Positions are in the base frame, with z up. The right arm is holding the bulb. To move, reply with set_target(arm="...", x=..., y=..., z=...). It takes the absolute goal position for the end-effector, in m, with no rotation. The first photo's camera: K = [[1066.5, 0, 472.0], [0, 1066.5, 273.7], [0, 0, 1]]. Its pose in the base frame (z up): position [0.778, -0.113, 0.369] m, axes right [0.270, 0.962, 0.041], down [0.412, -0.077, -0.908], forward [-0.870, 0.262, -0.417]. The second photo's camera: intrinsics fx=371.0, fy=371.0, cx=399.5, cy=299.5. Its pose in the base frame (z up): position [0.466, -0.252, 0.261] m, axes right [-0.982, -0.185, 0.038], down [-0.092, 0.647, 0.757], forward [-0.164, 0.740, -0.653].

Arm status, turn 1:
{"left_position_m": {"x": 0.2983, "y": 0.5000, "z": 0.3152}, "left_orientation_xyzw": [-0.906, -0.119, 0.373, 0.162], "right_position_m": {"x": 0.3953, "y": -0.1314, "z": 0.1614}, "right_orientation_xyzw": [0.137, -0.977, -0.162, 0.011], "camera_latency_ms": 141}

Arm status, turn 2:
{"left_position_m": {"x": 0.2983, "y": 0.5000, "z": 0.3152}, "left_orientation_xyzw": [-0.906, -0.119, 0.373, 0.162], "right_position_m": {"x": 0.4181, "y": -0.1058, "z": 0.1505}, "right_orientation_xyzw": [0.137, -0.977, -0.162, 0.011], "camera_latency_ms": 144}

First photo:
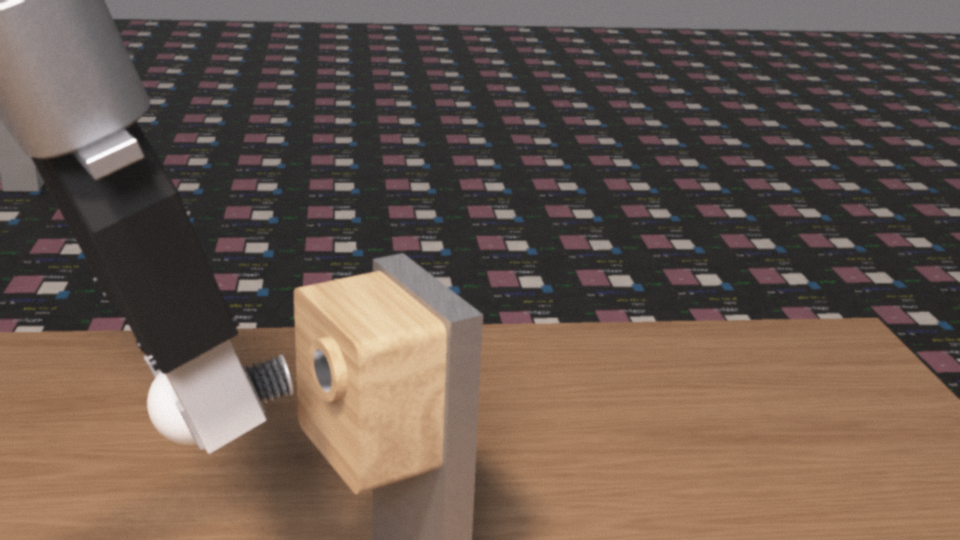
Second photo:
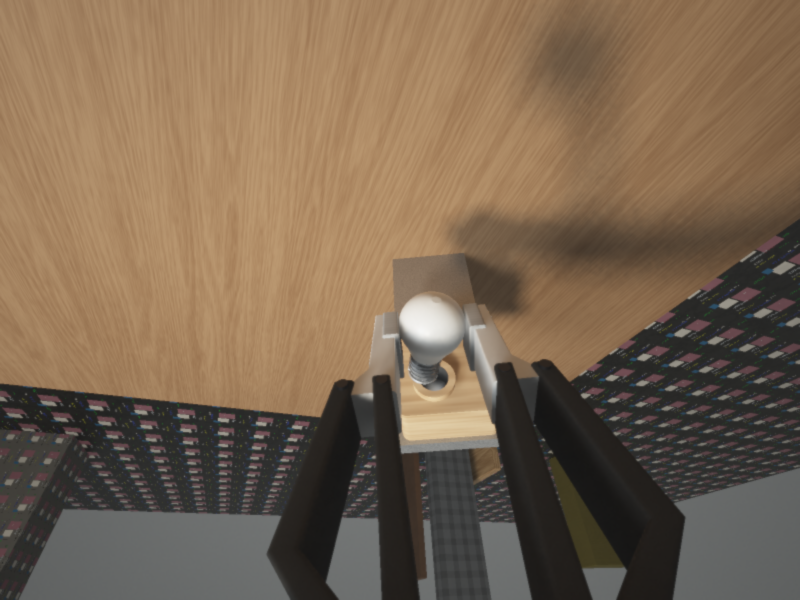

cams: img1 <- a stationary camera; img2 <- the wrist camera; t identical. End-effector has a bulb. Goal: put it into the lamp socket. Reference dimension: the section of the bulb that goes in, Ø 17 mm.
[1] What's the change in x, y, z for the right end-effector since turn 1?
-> {"x": 0.0228, "y": 0.0256, "z": -0.0109}
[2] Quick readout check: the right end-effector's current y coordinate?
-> -0.1058
